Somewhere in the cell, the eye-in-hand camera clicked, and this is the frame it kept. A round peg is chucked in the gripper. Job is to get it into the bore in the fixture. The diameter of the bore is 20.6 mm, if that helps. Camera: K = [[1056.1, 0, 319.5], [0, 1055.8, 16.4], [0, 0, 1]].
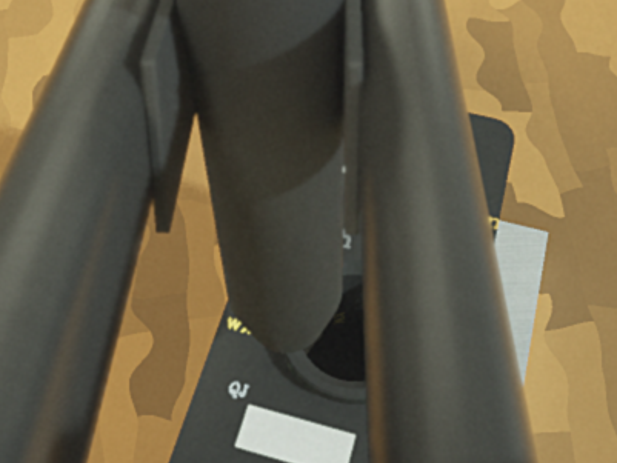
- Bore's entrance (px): [354, 321]
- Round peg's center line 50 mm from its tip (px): [274, 152]
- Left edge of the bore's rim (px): [297, 323]
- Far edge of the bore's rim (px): [352, 269]
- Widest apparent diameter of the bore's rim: 114 px
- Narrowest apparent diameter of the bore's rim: 107 px
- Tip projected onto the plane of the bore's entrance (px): [289, 341]
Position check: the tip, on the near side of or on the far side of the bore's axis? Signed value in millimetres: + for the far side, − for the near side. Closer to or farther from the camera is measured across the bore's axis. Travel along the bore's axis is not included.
-3.5
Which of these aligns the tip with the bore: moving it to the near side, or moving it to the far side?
Far side
